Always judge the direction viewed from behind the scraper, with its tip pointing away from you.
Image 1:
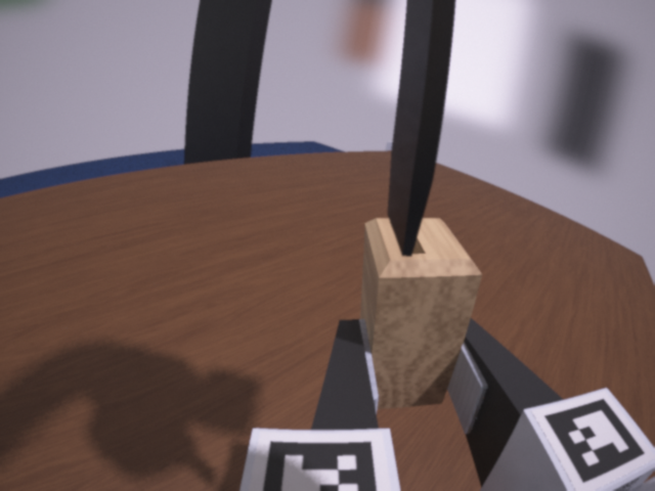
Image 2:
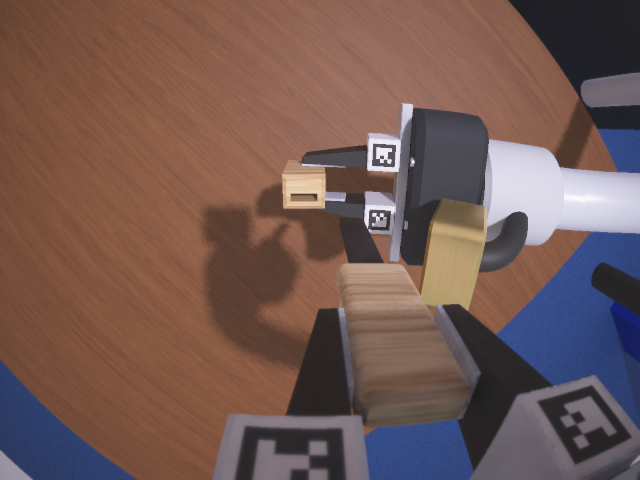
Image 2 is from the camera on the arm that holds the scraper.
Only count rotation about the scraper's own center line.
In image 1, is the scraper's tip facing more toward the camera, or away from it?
Away
